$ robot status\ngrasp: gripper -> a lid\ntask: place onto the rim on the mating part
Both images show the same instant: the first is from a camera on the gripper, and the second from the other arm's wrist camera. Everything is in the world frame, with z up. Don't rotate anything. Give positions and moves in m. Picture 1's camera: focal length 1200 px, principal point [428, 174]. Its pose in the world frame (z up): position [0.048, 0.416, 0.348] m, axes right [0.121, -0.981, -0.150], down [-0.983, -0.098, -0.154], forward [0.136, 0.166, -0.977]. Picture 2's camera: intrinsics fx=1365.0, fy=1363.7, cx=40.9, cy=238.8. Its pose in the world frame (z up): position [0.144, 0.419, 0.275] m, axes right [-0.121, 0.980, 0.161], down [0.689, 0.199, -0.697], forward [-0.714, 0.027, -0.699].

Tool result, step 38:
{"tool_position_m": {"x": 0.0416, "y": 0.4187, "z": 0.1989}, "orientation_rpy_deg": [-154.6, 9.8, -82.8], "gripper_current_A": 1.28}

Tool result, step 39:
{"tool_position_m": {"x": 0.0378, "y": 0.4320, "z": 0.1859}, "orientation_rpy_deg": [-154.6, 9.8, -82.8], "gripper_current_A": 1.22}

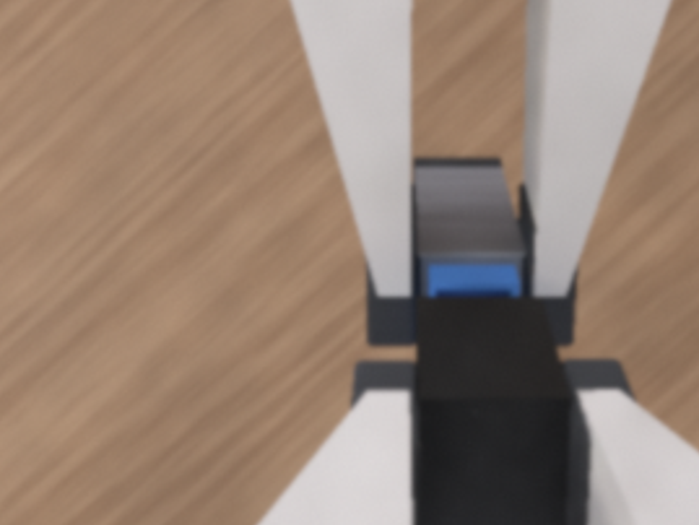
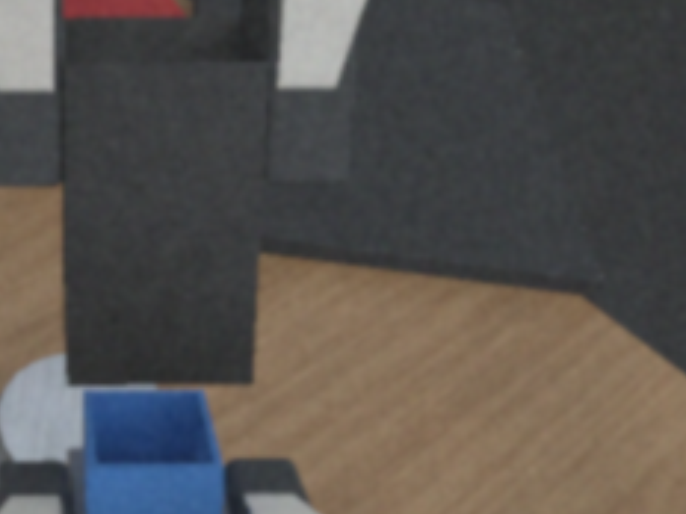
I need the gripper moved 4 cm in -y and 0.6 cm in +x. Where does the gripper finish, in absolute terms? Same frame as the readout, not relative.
{"x": 0.0438, "y": 0.3920, "z": 0.1859}

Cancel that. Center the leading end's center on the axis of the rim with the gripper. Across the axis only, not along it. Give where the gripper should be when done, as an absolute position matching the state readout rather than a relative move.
{"x": 0.0378, "y": 0.4320, "z": 0.1859}

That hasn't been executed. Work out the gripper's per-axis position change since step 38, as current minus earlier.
{"x": -0.0038, "y": 0.0133, "z": -0.0130}
